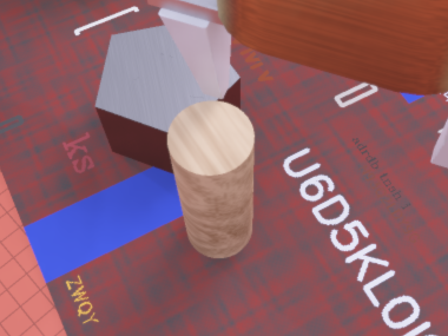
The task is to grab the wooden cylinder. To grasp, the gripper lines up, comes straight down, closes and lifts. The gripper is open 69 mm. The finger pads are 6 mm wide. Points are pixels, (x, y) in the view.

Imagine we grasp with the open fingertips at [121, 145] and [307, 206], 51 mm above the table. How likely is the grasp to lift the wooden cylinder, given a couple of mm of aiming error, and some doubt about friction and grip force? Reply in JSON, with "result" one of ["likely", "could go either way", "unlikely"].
{"result": "likely"}
